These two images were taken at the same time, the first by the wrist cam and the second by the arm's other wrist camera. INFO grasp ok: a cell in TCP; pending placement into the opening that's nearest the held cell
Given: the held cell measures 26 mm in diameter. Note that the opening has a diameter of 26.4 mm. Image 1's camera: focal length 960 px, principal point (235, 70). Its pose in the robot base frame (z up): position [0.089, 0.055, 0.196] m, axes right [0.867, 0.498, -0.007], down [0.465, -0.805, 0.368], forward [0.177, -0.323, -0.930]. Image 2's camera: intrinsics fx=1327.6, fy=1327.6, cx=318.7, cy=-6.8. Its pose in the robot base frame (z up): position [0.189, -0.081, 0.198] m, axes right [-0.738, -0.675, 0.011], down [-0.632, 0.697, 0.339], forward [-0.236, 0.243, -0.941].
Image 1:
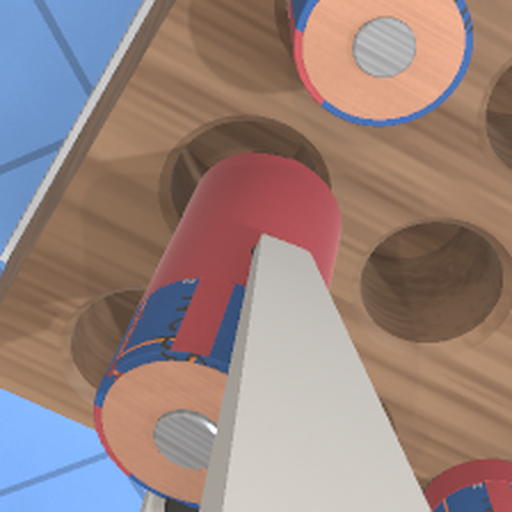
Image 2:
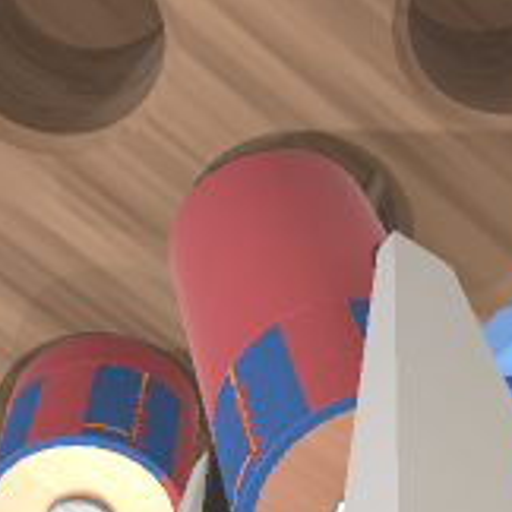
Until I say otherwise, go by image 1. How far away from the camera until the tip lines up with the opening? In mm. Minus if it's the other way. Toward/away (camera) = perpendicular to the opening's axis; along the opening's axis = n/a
-1.8
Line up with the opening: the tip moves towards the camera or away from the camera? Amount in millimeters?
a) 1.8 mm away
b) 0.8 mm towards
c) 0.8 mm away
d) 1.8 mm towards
d
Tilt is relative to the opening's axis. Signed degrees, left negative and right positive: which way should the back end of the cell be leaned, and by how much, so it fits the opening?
+12°
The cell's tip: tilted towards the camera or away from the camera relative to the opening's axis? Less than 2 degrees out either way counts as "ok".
towards
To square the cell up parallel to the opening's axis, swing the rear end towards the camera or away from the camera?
towards
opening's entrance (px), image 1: (244, 193)
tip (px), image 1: (266, 217)
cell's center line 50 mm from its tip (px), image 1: (190, 435)
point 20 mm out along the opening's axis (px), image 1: (244, 256)
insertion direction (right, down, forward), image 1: [0.01, -0.37, 0.93]
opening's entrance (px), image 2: (297, 236)
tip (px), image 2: (271, 240)
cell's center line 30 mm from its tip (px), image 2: (327, 381)
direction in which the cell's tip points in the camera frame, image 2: [-0.23, -0.32, 0.92]
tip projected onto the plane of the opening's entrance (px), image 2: (272, 220)
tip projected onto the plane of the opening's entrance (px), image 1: (265, 202)
